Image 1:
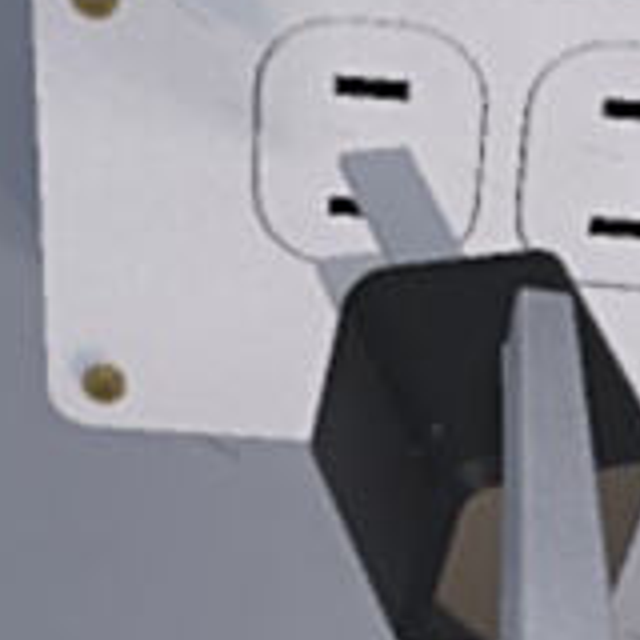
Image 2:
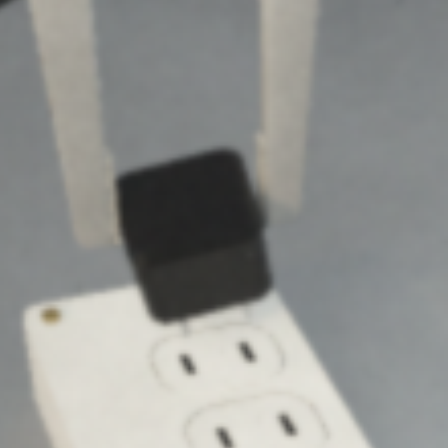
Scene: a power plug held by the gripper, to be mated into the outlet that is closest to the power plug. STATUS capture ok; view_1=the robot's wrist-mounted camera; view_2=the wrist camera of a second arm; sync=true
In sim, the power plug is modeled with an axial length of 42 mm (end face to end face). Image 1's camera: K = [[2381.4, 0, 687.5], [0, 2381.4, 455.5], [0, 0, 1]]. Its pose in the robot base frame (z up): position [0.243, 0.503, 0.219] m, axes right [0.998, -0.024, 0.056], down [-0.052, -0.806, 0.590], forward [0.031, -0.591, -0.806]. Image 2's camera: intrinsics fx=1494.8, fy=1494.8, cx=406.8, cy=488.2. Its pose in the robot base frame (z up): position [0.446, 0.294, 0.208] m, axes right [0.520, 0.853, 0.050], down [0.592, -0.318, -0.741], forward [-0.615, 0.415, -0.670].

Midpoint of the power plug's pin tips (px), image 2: (215, 315)
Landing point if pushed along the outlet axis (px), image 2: (216, 357)
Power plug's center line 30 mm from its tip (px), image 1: (481, 450)
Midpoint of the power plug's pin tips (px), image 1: (359, 206)
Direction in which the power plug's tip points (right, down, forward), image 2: [0.01, 0.36, 0.93]
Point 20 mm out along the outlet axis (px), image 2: (213, 276)
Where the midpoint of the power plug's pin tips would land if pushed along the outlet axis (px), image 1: (365, 149)
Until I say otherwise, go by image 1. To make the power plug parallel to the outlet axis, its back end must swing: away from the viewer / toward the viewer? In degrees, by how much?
Toward, 12.8 degrees
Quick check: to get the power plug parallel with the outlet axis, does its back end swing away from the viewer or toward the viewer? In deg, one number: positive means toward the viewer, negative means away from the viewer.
12.8
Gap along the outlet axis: 11 mm
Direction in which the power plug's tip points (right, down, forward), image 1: [-0.41, -0.73, 0.54]
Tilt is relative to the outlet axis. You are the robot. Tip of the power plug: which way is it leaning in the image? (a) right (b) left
b
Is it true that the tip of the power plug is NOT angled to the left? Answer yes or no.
no
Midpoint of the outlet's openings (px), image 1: (368, 149)
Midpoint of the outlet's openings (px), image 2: (217, 358)
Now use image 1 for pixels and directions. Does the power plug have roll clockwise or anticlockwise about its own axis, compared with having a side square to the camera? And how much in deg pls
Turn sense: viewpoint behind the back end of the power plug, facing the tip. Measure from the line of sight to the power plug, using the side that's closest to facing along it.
Clockwise, 28.7 degrees
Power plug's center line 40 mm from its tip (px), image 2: (186, 208)
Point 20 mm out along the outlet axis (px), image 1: (356, 261)
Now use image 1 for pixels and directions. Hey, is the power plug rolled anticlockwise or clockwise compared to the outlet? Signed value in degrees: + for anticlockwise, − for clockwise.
-5.6
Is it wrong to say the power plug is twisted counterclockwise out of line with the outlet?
Yes
